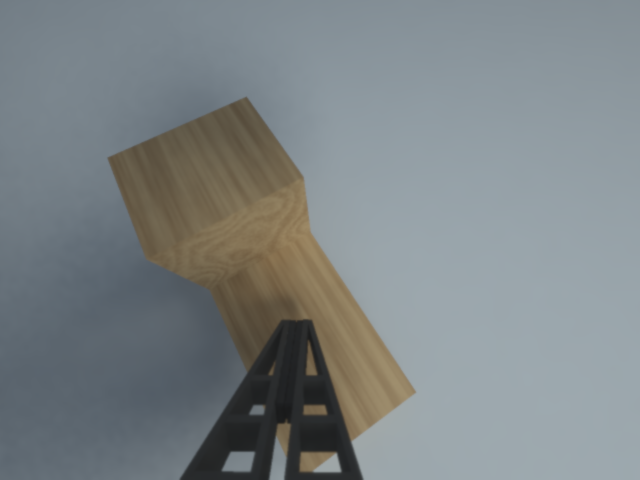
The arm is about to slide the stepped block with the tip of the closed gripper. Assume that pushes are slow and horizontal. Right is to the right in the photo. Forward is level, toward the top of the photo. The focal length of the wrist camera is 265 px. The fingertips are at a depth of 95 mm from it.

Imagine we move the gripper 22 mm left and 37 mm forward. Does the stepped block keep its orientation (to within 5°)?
Yes

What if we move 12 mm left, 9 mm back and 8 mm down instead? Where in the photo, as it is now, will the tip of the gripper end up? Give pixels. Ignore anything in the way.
[265, 352]

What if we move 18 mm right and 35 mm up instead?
[358, 317]

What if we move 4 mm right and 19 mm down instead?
[310, 330]

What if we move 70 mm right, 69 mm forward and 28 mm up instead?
[493, 115]
